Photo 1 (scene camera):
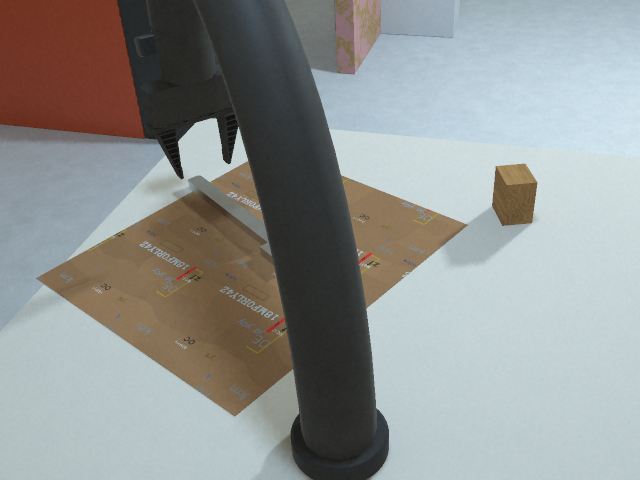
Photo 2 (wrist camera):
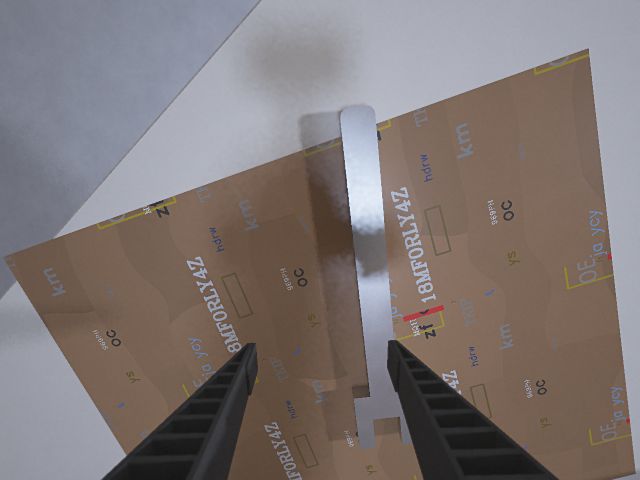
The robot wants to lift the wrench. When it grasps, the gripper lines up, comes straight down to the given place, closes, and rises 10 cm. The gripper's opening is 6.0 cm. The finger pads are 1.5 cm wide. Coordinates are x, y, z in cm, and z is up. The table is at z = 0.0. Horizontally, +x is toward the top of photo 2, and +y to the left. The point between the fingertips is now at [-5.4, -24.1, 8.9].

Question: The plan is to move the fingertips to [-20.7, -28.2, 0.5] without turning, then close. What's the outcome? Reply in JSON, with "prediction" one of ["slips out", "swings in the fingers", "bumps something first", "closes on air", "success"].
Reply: {"prediction": "closes on air"}
